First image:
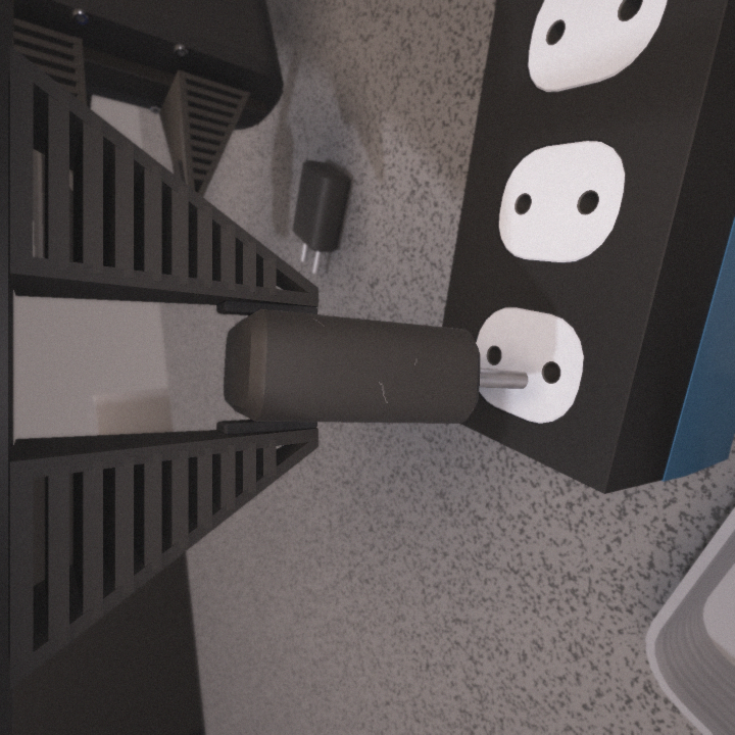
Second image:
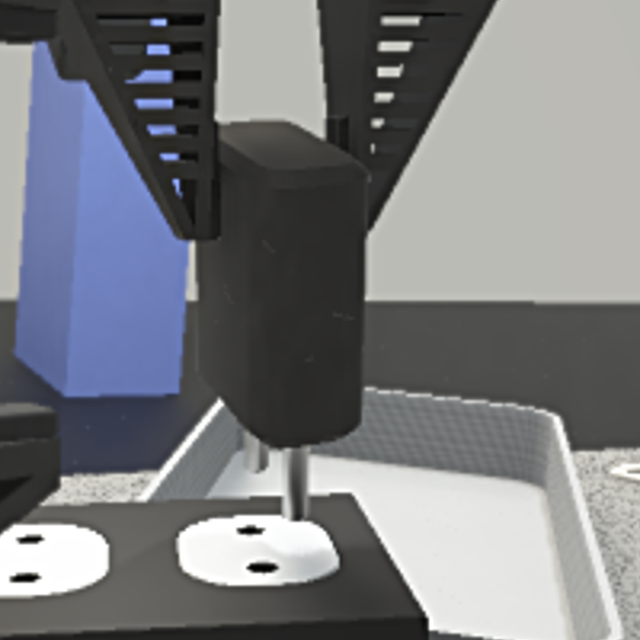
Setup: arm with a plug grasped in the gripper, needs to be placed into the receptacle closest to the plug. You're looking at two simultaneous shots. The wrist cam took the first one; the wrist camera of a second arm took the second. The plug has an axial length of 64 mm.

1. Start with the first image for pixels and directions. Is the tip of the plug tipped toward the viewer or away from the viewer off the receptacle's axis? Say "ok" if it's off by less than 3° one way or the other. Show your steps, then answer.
If it were straight, the plug would be seen about 42° from end-on
It's seen about 52° from end-on
Its tail end leans 52 - 42 = 10° away from the viewer, so its tip points toward the viewer
Final answer: toward
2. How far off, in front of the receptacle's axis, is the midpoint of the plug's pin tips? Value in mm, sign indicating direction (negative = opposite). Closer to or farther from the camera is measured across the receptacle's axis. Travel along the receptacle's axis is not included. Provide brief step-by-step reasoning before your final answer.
The first image: tip at (497, 379), receptacle at (521, 363)
The second image: tip at (275, 492), receptacle at (256, 548)
Let g be the gap along the axis, d the offset away from the first image's camera, and s the offset downward in the first image
s ≈ 4.0 mm
In the first image it looks 5.5 mm out along the axis: 0.64 g + 0.77 d - 0.02 s = 5.5
In the second image it looks 9.7 mm out along the axis: 0.94 g - 0.32 d + 0.12 s = 9.7
Solving: g = 9.6 mm, d = -0.7 mm
Final answer: 0.7
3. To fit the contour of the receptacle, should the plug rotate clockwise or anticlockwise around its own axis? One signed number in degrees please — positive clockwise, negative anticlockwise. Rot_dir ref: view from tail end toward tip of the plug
14
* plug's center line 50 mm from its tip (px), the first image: (303, 368)
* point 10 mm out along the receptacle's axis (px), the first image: (494, 363)
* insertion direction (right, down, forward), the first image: [0.83, 0.00, 0.55]
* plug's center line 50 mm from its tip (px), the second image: (277, 225)
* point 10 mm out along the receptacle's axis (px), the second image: (255, 493)
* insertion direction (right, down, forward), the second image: [0.02, 0.99, 0.11]
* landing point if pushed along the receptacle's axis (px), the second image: (275, 544)
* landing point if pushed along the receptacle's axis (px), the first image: (523, 378)
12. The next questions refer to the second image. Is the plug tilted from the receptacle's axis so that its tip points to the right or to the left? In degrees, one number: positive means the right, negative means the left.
-1
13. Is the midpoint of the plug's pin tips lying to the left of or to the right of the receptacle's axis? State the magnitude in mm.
right, 3.5 mm
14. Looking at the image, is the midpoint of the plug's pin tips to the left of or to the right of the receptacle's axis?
right
